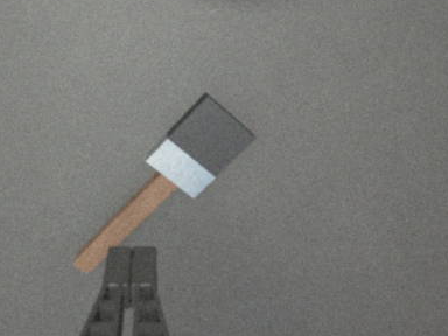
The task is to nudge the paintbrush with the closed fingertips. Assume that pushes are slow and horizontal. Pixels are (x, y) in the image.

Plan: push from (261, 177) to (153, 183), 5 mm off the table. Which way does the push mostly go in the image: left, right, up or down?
left

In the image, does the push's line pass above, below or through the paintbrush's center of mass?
Through it

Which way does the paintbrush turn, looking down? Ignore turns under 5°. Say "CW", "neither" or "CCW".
neither
